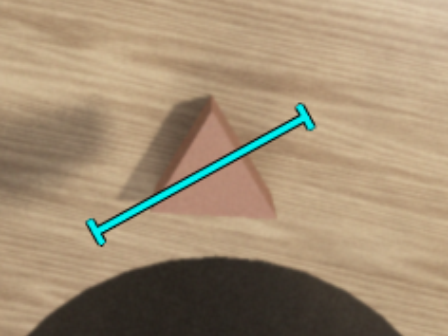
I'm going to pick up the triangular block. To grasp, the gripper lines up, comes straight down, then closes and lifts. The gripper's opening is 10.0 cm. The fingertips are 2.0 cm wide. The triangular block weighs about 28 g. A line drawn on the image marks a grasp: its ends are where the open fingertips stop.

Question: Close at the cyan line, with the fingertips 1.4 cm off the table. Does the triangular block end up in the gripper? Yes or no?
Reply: Yes
